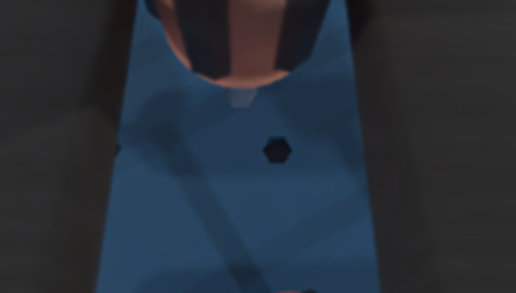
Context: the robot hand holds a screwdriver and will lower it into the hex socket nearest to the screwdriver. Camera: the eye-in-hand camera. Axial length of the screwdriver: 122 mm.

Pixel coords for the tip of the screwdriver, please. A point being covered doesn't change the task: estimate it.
(240,93)
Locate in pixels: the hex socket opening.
(277,150)
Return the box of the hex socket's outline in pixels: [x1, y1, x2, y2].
[263, 137, 290, 163]
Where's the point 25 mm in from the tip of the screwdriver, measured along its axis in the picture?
(241,62)
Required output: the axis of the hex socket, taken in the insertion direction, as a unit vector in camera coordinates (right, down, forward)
[0.01, 0.26, 0.97]
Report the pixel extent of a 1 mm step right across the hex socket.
5.9
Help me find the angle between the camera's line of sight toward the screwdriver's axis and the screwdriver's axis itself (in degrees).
8 degrees
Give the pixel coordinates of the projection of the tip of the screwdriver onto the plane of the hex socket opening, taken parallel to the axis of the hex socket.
(240,129)
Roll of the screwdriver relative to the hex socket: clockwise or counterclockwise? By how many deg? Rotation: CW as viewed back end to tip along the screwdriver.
0 degrees
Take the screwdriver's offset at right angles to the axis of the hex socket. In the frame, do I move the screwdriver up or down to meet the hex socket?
down
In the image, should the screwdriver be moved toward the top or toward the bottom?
Bottom
